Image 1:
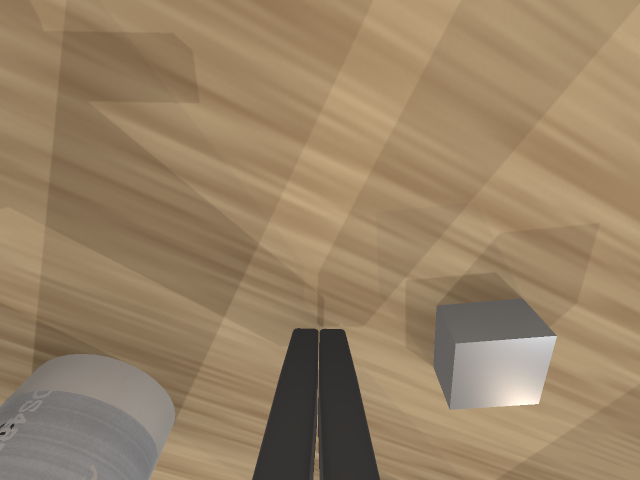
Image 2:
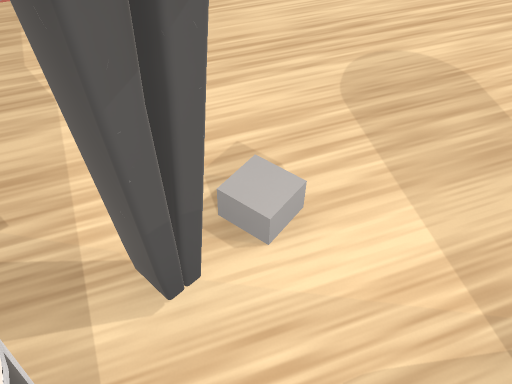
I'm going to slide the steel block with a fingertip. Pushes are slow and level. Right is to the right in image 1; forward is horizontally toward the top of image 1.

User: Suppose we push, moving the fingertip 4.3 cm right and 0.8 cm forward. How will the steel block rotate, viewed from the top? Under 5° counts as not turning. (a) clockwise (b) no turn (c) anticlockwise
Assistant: a

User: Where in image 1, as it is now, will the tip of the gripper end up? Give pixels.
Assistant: (465, 336)

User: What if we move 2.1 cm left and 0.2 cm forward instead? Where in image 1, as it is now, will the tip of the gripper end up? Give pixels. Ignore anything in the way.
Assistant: (250, 349)

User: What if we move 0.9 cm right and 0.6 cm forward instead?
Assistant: (349, 339)

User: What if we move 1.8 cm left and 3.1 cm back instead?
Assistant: (267, 421)

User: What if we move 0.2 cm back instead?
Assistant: (318, 360)

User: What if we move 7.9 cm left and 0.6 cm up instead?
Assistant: (49, 369)
